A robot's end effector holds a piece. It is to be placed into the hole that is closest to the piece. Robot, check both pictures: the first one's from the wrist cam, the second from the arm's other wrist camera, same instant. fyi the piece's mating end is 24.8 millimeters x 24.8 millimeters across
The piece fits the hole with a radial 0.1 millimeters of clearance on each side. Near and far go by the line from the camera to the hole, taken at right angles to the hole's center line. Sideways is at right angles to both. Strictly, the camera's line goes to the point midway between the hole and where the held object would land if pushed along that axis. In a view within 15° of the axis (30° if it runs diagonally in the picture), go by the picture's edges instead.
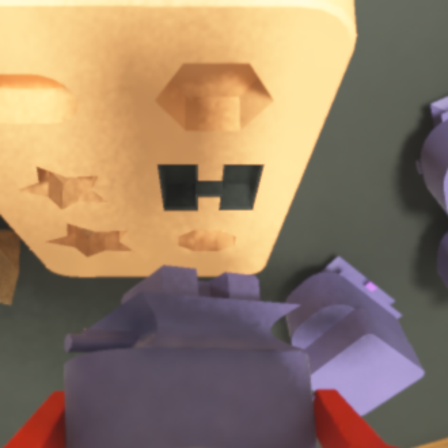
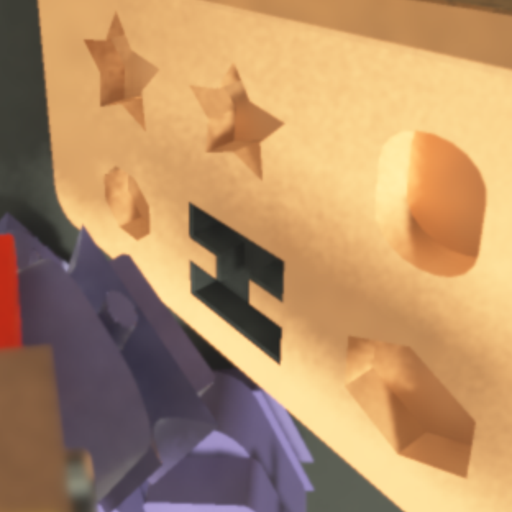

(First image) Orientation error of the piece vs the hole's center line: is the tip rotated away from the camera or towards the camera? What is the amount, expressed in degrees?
0°
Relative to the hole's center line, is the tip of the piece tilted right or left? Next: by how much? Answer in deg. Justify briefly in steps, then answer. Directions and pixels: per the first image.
Tip at (187, 284)
30 mm back along its center line: (194, 407)
If it were straight, that would be at (187, 408)
The difference has a component of 7.2 px right
At about 4.27 px/mm, that's 7.2 / 4.27 = 1.7 mm
Its back end leans asin(1.7 / 30) = 3° that way, so its tip points left
=> 3° left
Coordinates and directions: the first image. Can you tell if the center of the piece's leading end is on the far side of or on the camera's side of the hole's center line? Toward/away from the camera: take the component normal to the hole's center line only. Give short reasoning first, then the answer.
The first image: tip at (187, 284), hole at (209, 189)
The second image: tip at (153, 336), hole at (232, 279)
Let g be the gap along the axis, d the offset away from the first image's camera, and s the offset to the right in the first image
s ≈ -6.0 mm
In the first image it looks 22.3 mm out along the axis: 0.89 g + 0.45 d + 0.01 s = 22.3
In the second image it looks 2.5 mm across the axis (down is positive): -0.75 d + 0.66 s = 2.5
Solving: g = 29.5 mm, d = -8.6 mm
=> Camera's side
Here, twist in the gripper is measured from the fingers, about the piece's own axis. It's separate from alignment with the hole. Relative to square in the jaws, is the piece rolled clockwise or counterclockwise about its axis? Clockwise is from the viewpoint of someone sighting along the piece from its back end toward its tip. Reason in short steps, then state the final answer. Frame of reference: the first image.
Across its tip, its midline runs from (142, 280) to (228, 288)
Square in the fingers, that would run from (138, 287) to (235, 281)
So it's rolled about 28° clockwise
=> Clockwise
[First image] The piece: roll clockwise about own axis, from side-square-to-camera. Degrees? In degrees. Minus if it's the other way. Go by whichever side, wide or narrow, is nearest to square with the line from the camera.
28
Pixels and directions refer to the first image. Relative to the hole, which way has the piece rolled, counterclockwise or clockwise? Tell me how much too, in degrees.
28° clockwise
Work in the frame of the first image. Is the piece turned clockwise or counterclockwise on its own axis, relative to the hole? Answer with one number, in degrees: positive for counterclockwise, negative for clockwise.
-28
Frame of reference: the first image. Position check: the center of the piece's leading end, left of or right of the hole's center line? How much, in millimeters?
6.0 mm left
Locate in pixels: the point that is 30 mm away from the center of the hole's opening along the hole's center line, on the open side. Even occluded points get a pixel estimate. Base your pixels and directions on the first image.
(210, 296)
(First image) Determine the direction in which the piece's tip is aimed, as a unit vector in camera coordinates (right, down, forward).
[-0.07, -0.98, 0.18]
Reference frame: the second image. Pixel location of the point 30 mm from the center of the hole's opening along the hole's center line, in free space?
(124, 335)
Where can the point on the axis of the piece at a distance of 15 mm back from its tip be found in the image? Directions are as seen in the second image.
(88, 374)
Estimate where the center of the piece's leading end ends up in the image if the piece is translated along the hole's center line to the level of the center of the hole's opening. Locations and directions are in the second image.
(264, 277)
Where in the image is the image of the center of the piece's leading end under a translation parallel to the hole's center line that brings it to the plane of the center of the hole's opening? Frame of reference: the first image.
(186, 173)
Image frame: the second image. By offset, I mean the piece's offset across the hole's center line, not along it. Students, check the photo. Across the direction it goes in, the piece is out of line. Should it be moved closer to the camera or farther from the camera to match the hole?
Farther
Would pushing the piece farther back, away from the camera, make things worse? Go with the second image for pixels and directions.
No
